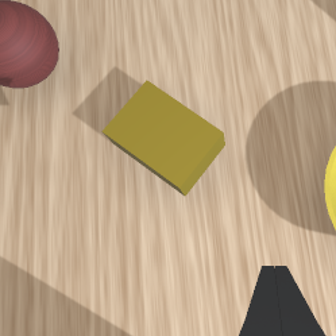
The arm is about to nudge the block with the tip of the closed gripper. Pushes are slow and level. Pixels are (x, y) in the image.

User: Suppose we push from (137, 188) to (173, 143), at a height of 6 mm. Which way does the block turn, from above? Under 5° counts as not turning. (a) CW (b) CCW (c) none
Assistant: b
